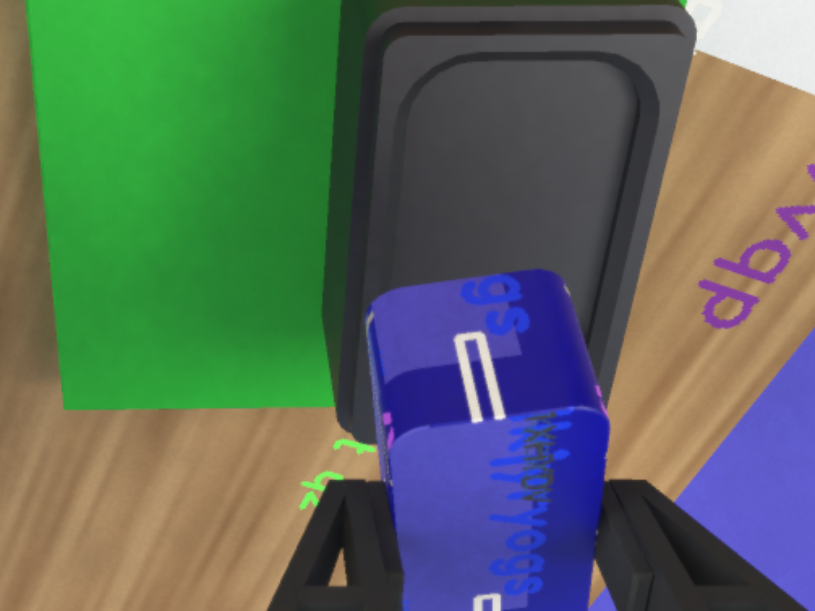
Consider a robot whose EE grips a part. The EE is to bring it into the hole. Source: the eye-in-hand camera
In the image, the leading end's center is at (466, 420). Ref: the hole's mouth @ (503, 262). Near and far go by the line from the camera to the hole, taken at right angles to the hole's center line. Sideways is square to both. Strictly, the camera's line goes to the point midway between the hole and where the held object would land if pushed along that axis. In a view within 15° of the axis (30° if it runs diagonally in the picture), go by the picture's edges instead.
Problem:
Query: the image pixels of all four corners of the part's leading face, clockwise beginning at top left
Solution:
(362, 291), (569, 262), (550, 523), (387, 544)
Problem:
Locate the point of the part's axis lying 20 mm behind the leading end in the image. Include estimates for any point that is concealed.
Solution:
(496, 553)
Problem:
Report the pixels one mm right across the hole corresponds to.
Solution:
7.3
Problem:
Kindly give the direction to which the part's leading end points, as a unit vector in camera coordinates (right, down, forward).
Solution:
[-0.04, -0.76, 0.65]
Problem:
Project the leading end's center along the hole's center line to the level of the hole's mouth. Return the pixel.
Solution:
(431, 290)
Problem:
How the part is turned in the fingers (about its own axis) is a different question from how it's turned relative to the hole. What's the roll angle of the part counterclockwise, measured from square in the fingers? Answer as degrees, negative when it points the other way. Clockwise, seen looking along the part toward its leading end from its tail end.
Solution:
9
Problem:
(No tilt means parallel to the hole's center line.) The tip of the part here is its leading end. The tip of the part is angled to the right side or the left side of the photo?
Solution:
It is angled to the right side.
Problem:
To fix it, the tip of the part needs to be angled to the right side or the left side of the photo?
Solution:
It needs to be angled to the left side.
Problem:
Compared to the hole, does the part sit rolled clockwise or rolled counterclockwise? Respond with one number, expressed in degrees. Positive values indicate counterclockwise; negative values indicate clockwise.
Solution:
9
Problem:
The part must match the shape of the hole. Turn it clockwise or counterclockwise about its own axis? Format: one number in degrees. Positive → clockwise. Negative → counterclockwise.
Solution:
9
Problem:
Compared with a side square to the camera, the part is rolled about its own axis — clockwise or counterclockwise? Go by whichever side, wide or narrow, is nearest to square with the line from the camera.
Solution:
Clockwise
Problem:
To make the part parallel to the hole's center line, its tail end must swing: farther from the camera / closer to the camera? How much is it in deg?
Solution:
Closer, 11°
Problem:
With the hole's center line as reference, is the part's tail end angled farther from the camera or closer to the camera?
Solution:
Farther
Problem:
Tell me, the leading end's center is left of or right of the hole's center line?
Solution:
Left
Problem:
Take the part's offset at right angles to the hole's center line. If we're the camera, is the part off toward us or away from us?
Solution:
away from us
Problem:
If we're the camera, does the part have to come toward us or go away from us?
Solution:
toward us
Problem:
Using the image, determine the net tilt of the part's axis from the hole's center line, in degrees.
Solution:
11°
